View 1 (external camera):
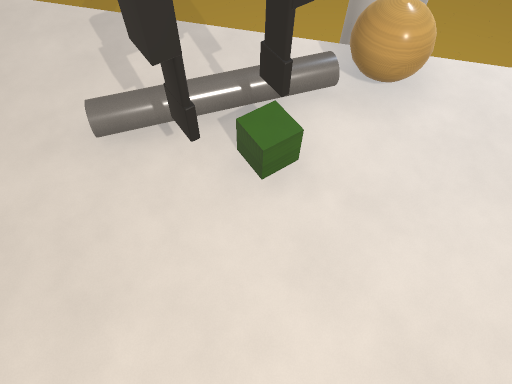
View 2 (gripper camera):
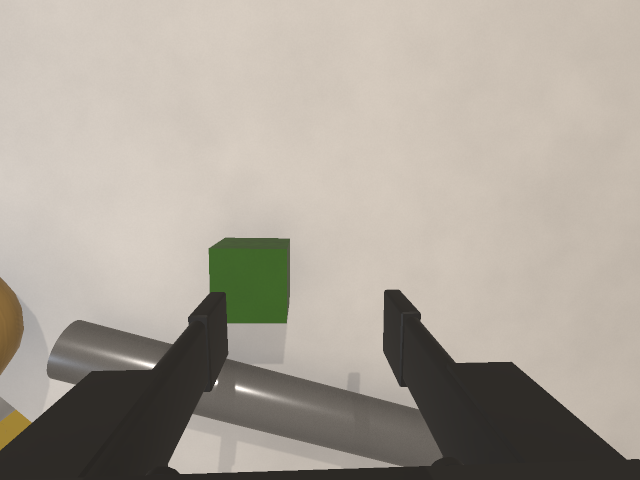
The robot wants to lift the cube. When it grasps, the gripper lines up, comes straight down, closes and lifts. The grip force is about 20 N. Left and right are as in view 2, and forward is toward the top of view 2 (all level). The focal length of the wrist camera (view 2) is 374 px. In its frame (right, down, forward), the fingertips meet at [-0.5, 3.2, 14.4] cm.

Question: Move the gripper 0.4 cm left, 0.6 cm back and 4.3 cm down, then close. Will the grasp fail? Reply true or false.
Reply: true

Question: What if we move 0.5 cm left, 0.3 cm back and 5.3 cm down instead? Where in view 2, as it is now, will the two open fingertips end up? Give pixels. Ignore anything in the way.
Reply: [238, 293] and [352, 291]

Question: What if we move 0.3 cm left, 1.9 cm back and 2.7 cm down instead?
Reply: [234, 342] and [364, 339]

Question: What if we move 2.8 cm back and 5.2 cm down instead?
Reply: [249, 337] and [361, 335]

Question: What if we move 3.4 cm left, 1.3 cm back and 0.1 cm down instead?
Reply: [140, 355] and [295, 352]

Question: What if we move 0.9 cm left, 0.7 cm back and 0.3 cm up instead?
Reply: [201, 343] and [360, 340]

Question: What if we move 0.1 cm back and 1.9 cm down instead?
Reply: [236, 310] and [374, 308]

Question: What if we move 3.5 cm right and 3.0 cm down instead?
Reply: [316, 299] and [443, 297]
